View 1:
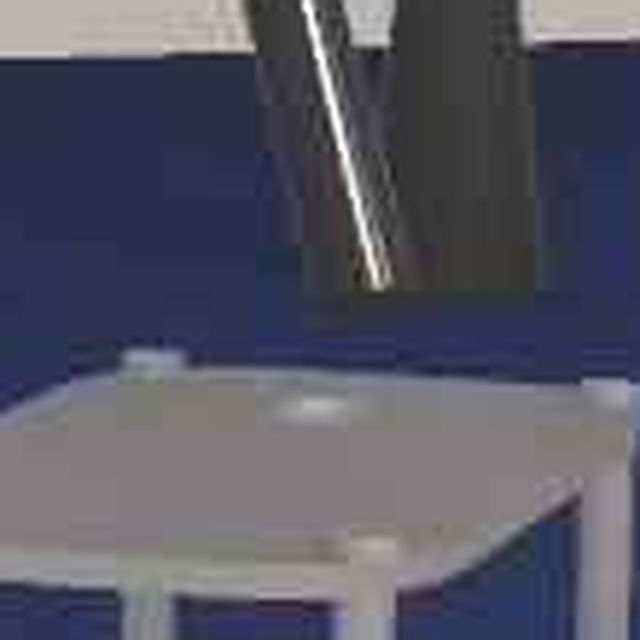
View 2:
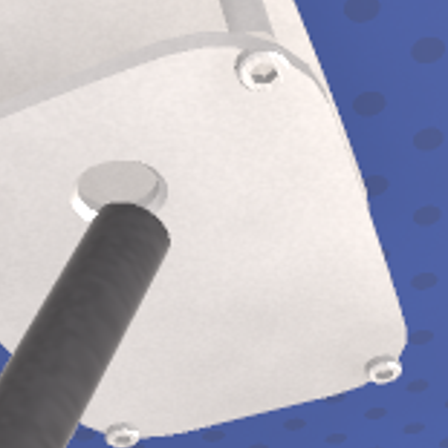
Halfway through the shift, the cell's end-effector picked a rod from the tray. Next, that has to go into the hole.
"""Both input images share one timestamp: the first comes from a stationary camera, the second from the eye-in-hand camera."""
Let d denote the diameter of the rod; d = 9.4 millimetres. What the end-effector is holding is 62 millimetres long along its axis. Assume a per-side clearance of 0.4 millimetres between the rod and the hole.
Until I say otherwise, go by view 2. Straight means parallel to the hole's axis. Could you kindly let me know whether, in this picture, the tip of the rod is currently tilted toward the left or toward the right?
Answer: The tip is tilted toward the right.

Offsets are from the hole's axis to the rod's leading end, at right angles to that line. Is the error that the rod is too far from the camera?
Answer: No

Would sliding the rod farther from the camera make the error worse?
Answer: No

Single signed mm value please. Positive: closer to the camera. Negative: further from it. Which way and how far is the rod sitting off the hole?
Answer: 3.6

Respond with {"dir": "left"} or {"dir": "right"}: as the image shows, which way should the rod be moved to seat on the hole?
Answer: {"dir": "left"}

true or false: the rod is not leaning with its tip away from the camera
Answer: false
